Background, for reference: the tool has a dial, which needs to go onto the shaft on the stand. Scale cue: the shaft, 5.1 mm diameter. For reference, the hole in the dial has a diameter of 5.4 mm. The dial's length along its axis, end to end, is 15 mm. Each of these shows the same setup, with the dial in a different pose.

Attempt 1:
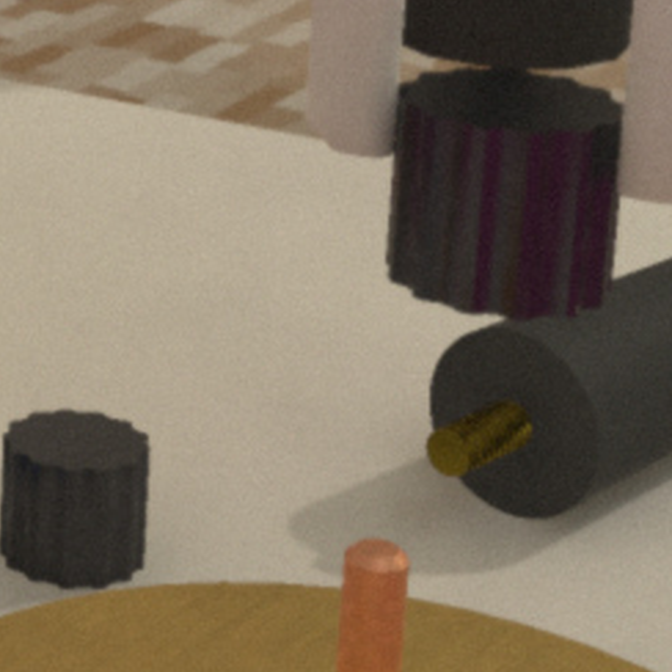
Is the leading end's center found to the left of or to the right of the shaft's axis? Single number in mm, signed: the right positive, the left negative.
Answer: 7

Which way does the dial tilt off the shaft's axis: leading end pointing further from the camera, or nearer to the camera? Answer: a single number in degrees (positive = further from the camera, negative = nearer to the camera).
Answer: 0

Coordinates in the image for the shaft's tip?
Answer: x=377, y=548

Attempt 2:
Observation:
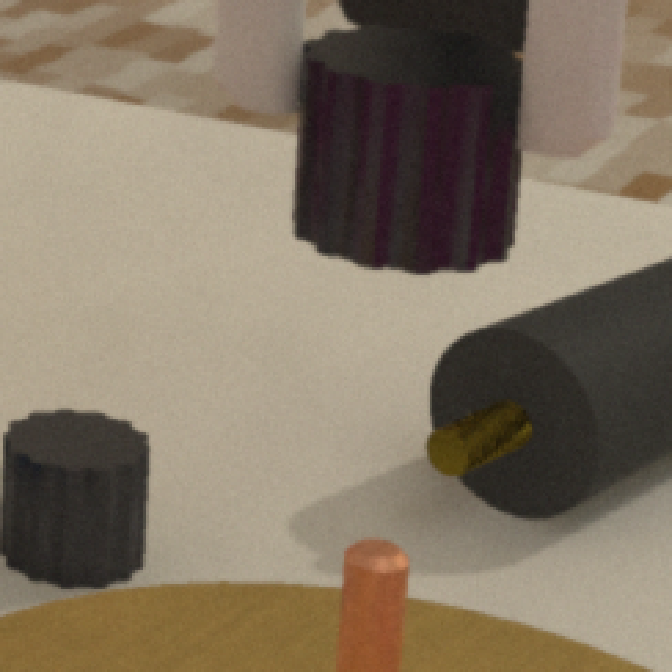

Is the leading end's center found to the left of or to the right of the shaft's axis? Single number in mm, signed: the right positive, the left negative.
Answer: 0

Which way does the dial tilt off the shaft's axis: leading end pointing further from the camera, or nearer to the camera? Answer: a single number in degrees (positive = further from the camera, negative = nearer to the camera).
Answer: 0

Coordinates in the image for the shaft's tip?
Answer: x=377, y=548

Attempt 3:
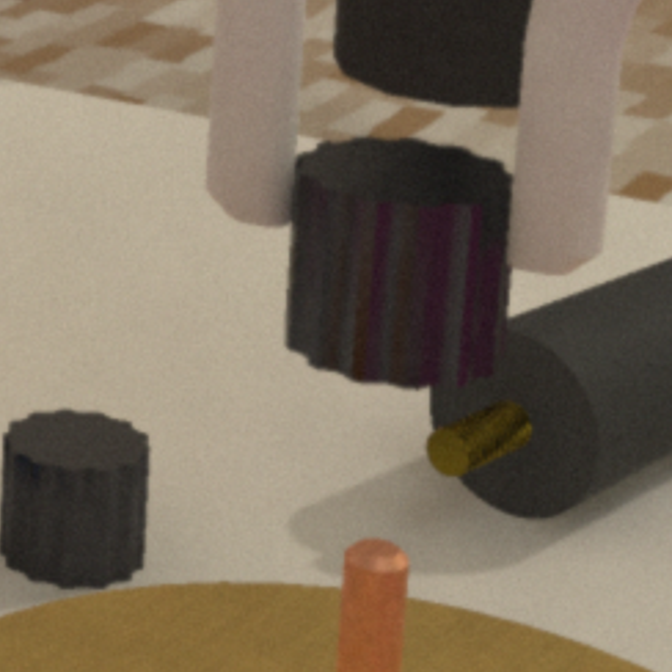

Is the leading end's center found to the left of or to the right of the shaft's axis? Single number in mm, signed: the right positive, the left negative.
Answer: 0

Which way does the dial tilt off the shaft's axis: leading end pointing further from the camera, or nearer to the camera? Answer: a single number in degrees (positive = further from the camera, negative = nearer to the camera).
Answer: 0

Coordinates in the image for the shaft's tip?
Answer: x=377, y=548

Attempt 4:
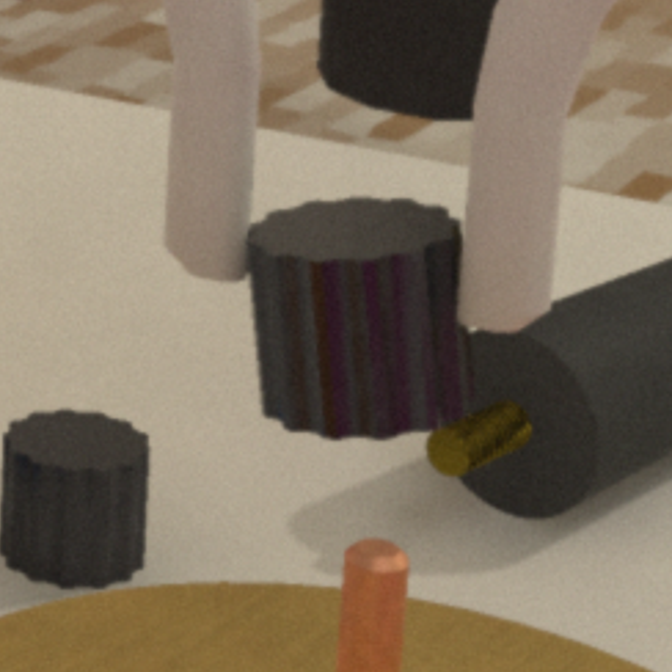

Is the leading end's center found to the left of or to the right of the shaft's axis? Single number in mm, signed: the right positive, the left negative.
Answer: -2

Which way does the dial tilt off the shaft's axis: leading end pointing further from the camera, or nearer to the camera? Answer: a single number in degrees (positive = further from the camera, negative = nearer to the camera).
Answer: -2

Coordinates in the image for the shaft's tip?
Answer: x=377, y=548

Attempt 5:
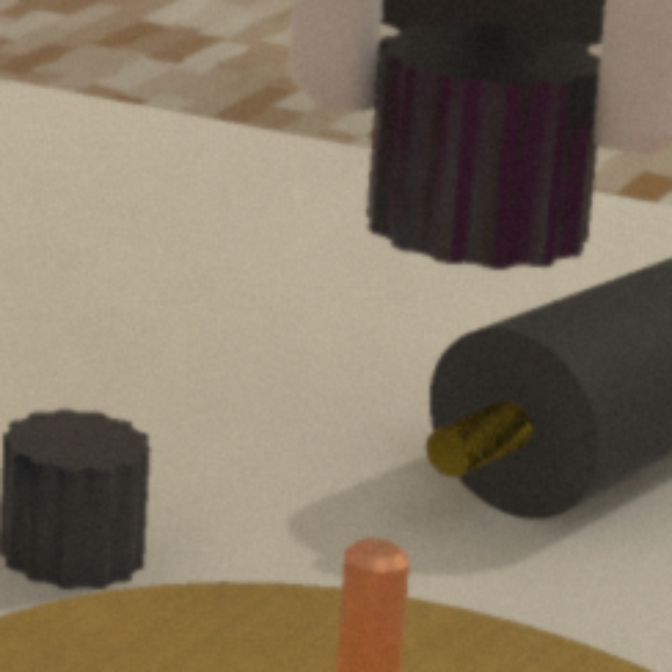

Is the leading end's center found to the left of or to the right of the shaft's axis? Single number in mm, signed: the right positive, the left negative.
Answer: 6

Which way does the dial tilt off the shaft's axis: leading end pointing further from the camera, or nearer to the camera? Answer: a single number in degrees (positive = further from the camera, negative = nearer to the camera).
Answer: 0

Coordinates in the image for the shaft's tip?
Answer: x=377, y=548

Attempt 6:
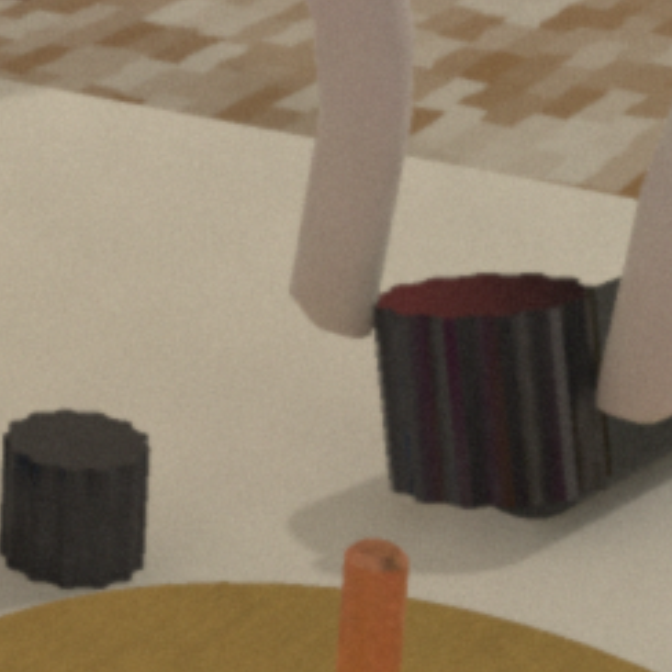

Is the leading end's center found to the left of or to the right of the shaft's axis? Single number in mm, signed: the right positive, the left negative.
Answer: 9

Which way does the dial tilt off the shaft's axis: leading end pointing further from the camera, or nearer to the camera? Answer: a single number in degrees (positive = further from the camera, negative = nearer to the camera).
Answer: -9

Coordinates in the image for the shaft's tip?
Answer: x=377, y=548

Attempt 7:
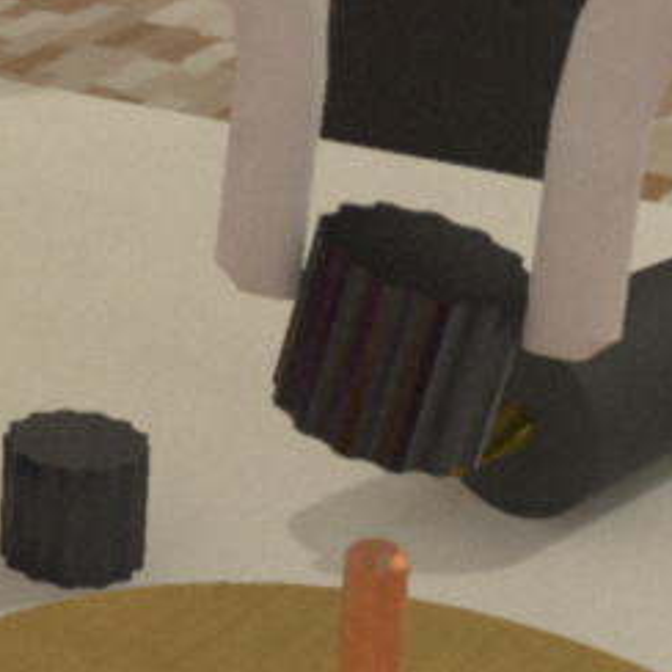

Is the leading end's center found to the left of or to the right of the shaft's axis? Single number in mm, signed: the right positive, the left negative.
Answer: -1

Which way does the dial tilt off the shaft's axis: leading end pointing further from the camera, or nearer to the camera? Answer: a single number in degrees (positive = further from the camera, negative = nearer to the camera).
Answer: 3

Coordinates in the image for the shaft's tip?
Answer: x=377, y=548

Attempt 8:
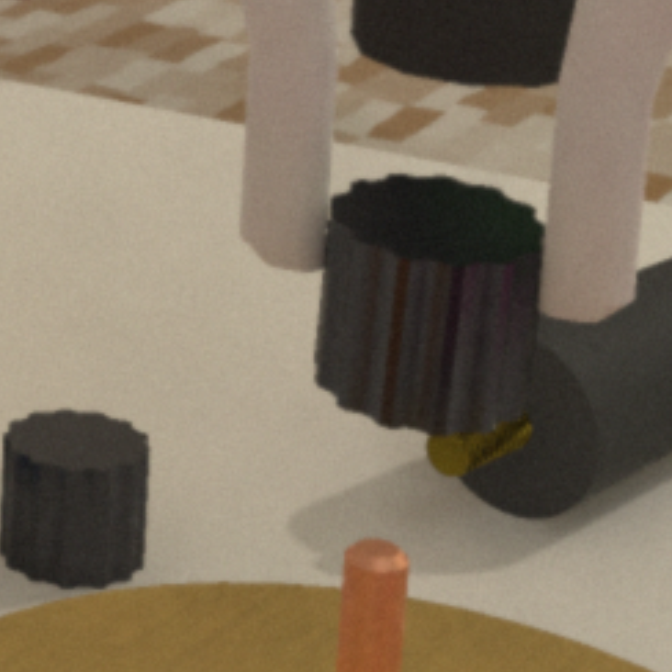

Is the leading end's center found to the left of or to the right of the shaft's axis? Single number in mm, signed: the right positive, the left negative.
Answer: 2

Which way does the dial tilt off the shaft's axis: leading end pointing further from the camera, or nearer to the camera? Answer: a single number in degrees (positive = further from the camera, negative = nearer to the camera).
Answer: 6

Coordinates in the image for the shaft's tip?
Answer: x=377, y=548
